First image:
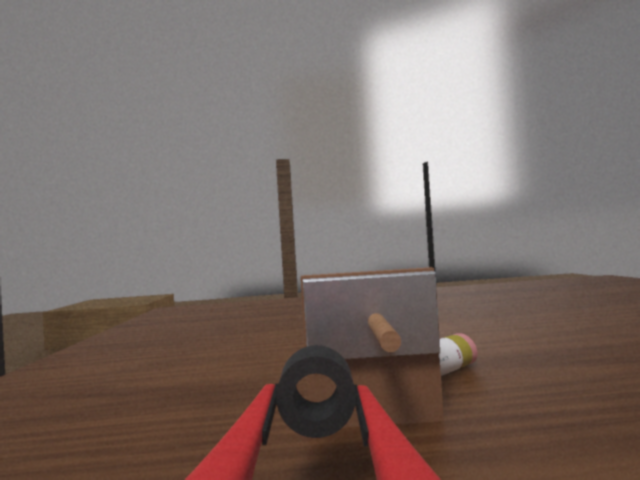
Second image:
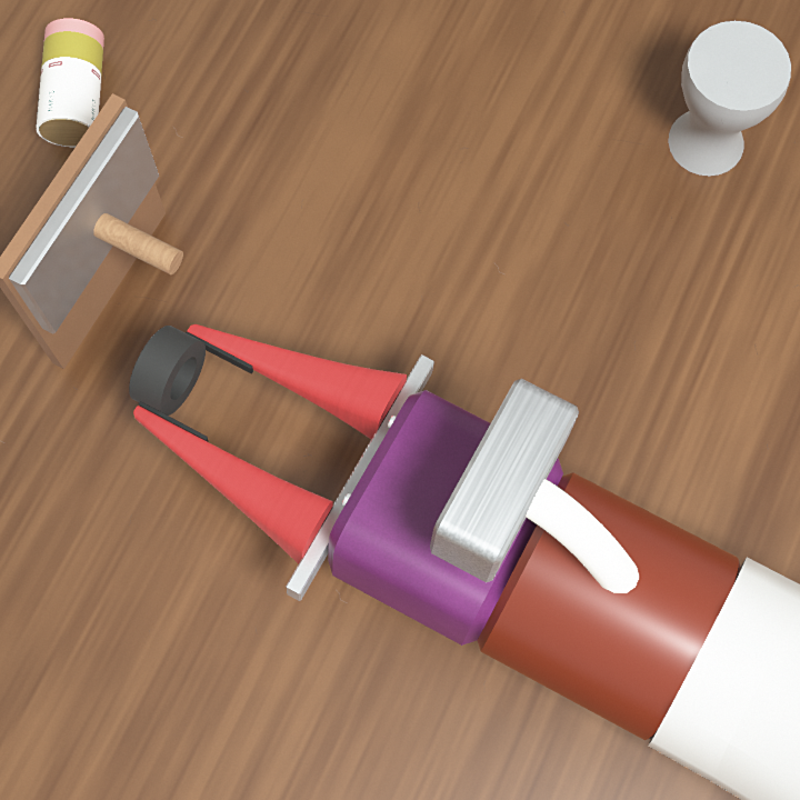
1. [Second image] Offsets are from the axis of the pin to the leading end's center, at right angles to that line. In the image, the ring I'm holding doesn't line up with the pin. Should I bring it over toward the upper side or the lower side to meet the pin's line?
upper
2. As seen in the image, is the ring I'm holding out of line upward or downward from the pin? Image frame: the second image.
downward
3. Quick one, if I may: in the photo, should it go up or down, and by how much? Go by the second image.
Up, 38 mm
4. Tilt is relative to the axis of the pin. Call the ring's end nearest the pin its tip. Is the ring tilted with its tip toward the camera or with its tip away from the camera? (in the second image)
It's tilted 2° with its tip away from the camera.
